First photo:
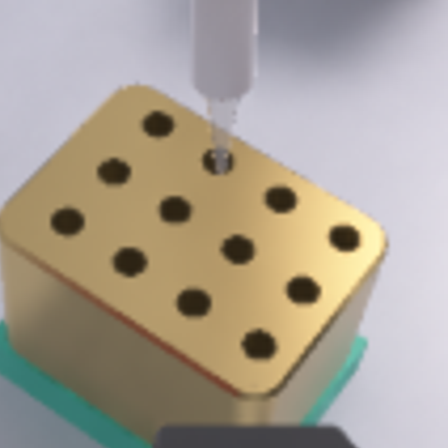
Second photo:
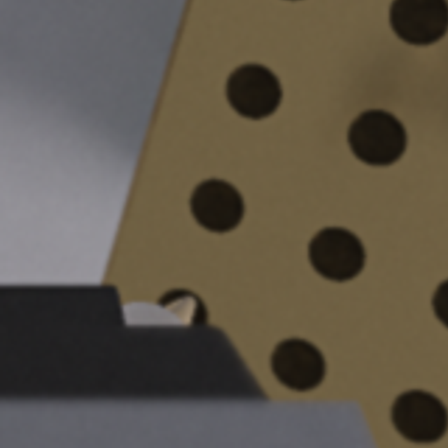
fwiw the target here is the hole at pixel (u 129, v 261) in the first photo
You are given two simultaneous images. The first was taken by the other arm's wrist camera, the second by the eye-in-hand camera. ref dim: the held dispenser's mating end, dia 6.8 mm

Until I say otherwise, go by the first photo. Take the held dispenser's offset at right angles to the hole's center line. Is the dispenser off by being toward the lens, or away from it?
Toward the lens, 1.3 mm.
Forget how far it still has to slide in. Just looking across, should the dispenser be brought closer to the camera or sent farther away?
farther away
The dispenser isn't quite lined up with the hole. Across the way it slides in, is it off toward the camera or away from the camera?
toward
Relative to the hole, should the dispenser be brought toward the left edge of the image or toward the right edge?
It should be brought toward the left edge.
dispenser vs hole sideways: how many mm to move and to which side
16.5 mm, left
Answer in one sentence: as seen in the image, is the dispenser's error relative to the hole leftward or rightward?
Its error is rightward.
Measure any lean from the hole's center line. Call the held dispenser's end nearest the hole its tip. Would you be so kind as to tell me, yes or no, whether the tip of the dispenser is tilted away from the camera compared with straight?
No
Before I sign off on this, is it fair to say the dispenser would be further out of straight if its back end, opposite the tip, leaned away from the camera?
Yes
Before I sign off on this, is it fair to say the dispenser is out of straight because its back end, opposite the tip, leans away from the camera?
Yes
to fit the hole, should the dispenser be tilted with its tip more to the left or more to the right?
left
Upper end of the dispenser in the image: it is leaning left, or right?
left
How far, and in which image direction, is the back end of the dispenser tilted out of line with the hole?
5° to the left
